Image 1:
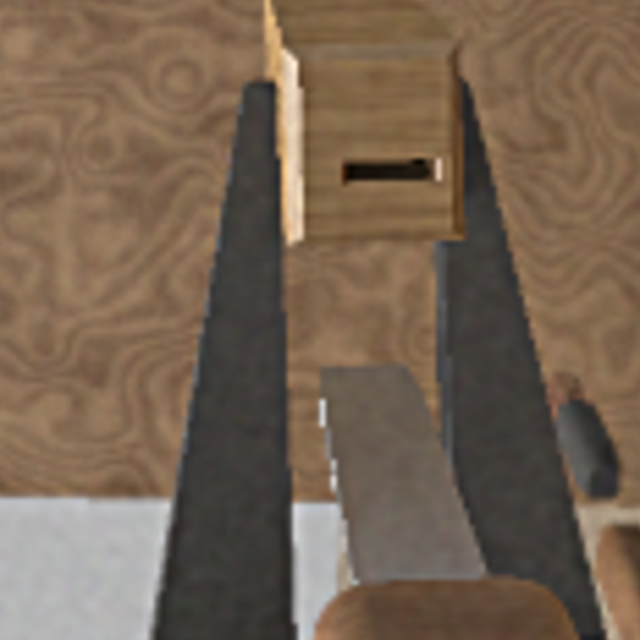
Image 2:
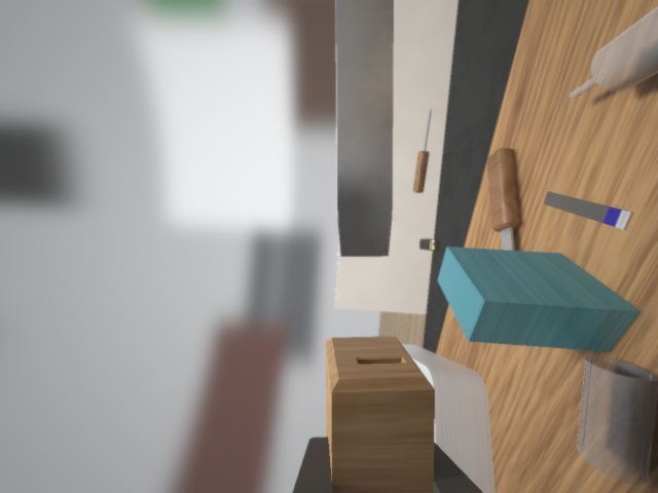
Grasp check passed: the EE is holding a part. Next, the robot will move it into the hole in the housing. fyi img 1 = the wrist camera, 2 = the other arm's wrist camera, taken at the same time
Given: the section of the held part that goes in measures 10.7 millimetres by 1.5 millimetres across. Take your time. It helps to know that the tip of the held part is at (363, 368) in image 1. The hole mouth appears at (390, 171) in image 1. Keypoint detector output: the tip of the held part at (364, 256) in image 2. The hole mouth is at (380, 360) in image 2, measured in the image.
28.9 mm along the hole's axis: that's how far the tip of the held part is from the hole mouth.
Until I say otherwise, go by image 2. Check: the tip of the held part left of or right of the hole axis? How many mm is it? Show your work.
Leading end at (364, 256), hole at (380, 360)
Gap along the axis ≈ 28.9 mm
Pushed straight in, it lands at (364, 396)
Its miss has a component of 16.0 px left
Scale that way ≈ 4.41 px/mm
Offset = 16.0 / 4.41 = 3.6 mm
=> 3.6 mm left
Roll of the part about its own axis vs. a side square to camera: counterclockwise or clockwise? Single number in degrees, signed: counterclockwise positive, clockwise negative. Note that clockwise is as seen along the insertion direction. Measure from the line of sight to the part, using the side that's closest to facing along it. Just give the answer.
10
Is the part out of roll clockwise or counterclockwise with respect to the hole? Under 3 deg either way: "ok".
ok
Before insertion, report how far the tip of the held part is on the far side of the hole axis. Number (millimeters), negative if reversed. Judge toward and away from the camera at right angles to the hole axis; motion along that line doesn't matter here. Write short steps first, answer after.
Image 2: leading end at (364, 256), hole at (380, 360)
Image 1: leading end at (363, 368), hole at (390, 171)
Let g be the gap along the axis, d the offset away from image 2's camera, and s the offset to the right in image 2
s ≈ -3.6 mm
In image 2 it looks 18.7 mm out along the axis: 0.89 g + 0.45 d + 0.01 s = 18.7
In image 1 it looks 17.8 mm out along the axis: 0.27 g - 0.77 d + 0.58 s = 17.8
Solving: g = 29.0 mm, d = -15.7 mm
=> -15.7
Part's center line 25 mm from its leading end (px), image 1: (390, 470)
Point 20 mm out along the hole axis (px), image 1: (411, 213)
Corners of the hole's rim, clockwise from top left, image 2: (357, 358), (401, 357), (404, 362), (358, 363)
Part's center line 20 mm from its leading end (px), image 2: (364, 154)
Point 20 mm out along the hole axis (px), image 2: (380, 284)
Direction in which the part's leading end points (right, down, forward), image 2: [0.01, 1.00, 0.06]
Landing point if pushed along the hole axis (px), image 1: (340, 283)
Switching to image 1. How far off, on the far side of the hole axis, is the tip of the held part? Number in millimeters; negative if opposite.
11.7
